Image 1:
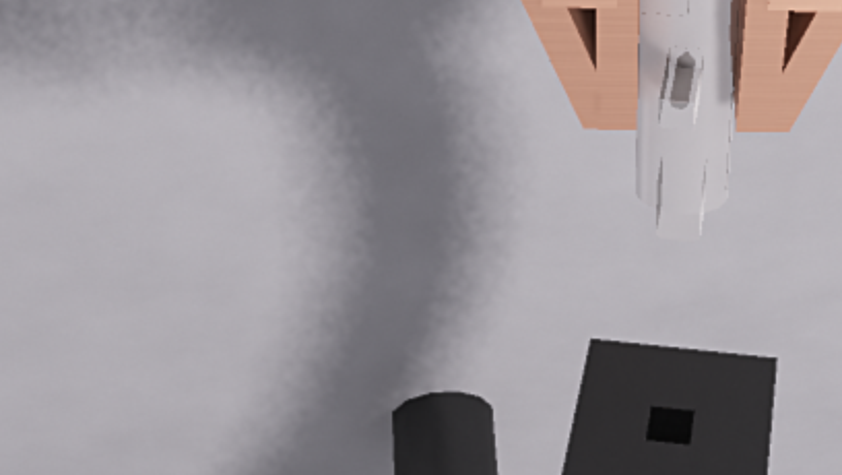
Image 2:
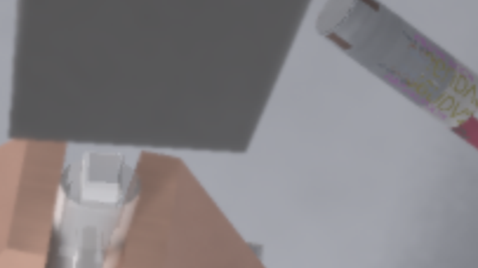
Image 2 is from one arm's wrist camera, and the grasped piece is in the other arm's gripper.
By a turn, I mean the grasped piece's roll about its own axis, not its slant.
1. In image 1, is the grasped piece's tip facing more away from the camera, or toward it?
Away
